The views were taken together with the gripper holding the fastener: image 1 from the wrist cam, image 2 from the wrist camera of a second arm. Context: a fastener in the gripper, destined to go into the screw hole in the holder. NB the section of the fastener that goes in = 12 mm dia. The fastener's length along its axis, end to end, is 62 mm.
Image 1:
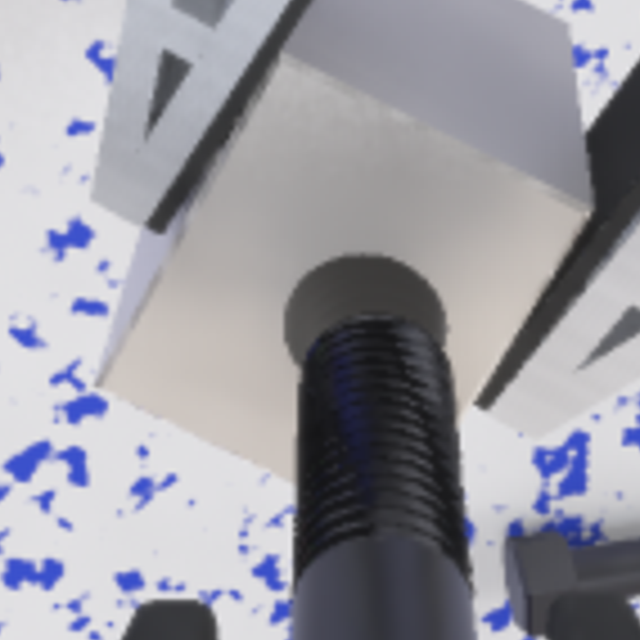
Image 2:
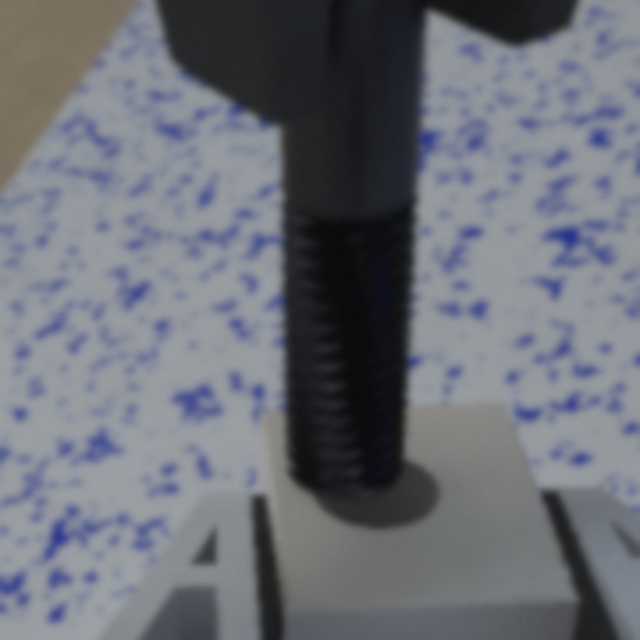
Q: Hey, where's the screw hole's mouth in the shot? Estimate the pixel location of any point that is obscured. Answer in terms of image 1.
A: [365, 328]
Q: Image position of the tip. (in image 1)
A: [376, 379]
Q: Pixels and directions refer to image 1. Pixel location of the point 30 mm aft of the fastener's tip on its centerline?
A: [382, 617]
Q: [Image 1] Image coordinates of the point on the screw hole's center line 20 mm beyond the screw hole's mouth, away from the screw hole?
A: [353, 471]
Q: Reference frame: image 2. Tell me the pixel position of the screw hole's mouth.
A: [375, 489]
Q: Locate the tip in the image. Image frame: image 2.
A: [344, 467]
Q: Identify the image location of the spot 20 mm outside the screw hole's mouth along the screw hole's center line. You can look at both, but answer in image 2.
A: [390, 305]
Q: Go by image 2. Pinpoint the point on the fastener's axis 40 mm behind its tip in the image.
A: [351, 63]
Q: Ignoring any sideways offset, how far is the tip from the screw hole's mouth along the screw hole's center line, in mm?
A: 0.4 mm
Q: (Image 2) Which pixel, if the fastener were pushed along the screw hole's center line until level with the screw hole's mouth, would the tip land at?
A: [344, 471]
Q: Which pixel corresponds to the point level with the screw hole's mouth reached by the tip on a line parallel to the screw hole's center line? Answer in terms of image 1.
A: [376, 376]
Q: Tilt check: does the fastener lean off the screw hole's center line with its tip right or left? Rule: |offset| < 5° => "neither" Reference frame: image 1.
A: neither
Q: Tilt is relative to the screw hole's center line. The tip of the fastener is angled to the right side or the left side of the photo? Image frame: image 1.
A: It is angled to the left side.
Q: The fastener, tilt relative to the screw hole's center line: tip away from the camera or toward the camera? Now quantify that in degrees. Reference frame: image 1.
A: 0°
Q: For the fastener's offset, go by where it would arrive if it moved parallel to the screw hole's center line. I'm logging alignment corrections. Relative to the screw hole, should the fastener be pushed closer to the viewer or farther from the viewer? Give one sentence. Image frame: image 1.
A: It should be pushed closer to the viewer.
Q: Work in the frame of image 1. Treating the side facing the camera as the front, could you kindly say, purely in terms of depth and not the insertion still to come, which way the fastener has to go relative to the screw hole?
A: Toward the front
